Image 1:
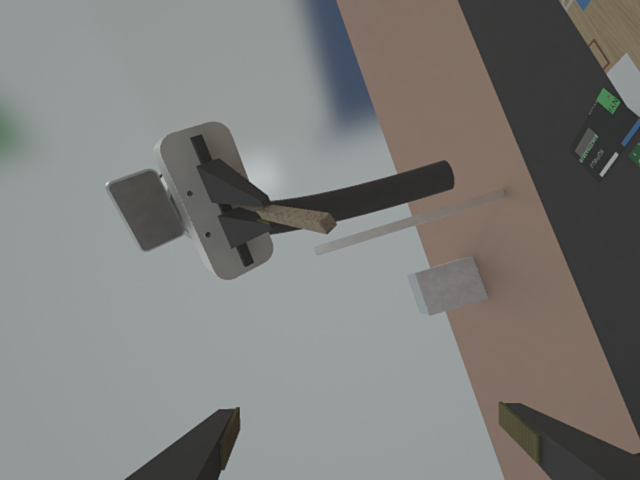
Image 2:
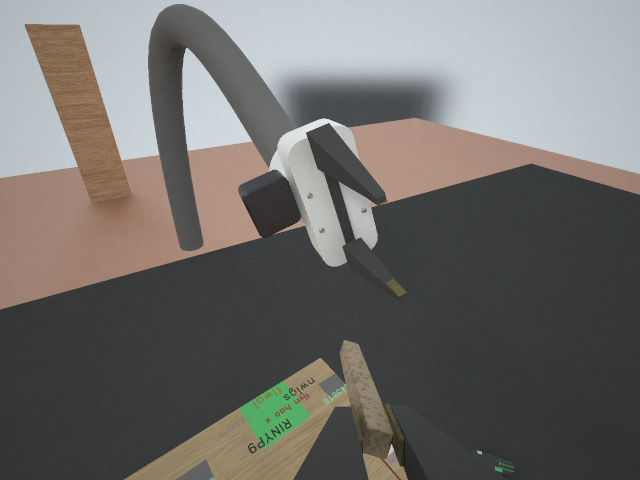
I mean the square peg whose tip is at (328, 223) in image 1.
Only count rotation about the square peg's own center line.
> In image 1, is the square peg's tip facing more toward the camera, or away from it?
Toward
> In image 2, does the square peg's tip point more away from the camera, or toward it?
Away
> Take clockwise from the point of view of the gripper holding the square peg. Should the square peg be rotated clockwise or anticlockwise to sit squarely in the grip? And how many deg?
Anticlockwise, 18°
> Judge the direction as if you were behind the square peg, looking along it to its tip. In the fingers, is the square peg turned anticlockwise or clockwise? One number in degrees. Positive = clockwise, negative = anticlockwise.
18
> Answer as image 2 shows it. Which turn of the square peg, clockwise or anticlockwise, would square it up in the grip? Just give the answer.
Anticlockwise
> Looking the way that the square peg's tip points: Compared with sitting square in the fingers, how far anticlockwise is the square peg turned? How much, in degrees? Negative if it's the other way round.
-18
